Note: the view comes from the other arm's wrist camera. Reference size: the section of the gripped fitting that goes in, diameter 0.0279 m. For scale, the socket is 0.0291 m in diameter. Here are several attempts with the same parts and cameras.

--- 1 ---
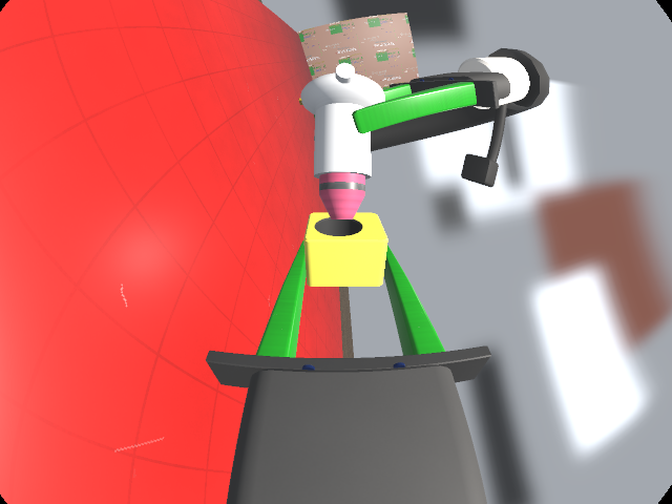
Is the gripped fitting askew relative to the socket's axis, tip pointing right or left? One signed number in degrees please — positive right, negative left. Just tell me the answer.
0.0

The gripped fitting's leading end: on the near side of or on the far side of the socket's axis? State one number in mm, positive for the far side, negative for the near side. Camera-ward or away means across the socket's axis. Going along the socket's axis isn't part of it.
-6.1
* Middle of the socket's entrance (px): (338, 225)
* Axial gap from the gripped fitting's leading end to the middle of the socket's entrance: 7.0 mm

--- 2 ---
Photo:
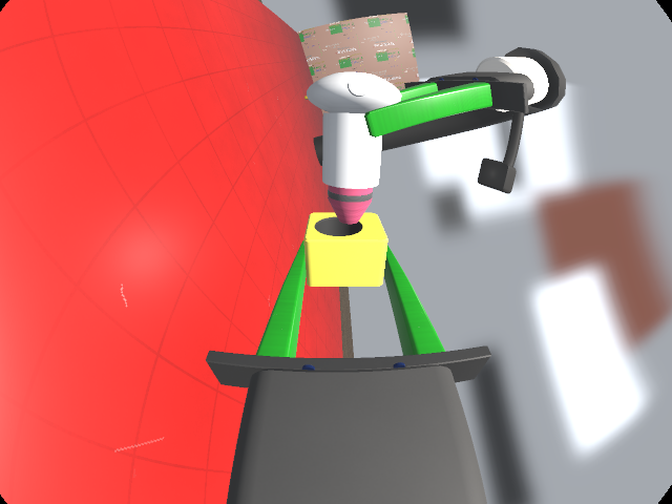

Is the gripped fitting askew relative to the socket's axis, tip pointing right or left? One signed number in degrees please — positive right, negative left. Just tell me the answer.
-1.1

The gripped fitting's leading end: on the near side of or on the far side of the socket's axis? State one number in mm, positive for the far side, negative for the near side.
5.1
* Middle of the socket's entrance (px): (338, 225)
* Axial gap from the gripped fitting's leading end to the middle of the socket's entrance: 2.0 mm

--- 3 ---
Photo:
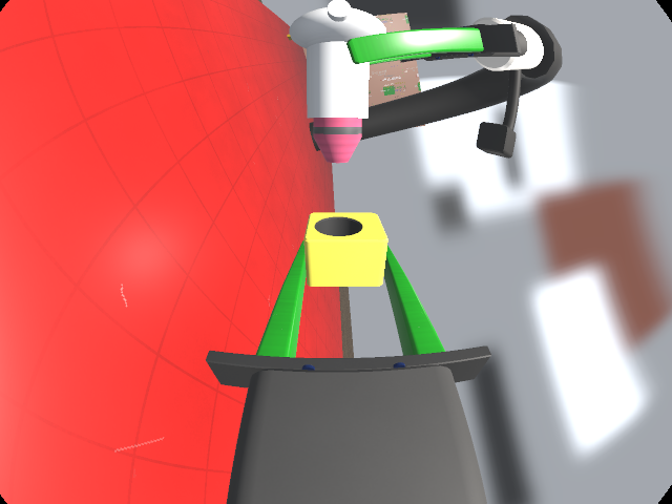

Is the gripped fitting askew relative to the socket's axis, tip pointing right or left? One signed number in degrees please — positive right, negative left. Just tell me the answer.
0.0

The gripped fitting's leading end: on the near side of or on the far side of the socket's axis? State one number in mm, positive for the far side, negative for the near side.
2.6
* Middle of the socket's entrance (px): (338, 225)
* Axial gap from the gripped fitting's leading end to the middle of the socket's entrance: 41.2 mm

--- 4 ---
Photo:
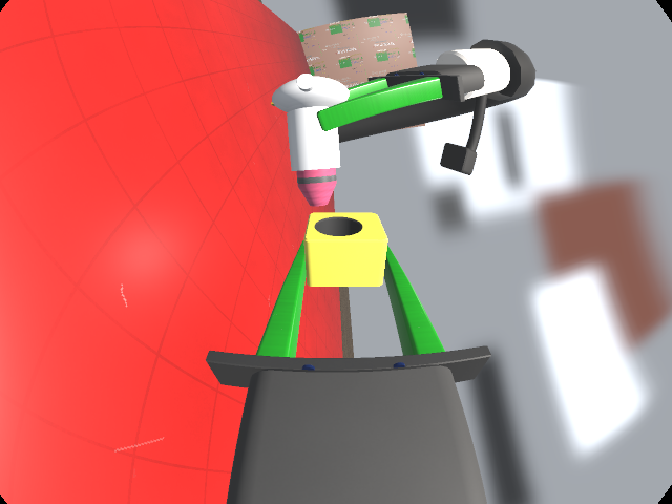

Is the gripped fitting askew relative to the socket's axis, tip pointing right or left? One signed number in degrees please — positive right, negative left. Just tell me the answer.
3.7

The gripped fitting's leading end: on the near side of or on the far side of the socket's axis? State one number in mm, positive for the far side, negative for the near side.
26.9
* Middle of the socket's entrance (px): (338, 225)
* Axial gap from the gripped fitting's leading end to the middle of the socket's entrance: 5.3 mm
